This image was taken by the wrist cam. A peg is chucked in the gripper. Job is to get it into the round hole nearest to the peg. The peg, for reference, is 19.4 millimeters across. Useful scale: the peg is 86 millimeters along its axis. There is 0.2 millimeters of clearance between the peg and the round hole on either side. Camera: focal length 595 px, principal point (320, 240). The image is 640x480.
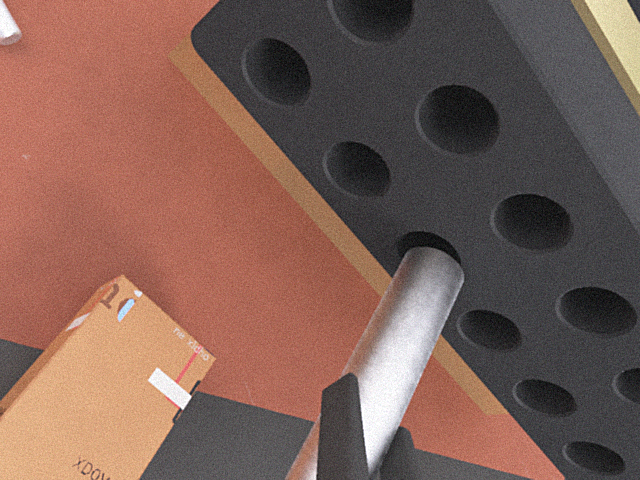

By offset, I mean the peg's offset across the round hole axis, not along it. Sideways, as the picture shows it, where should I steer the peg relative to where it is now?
Further left
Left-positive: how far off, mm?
-3 mm
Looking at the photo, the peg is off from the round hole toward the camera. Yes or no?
No
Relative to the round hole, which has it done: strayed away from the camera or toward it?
away
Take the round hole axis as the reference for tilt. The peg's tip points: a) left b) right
b
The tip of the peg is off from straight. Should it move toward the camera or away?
away
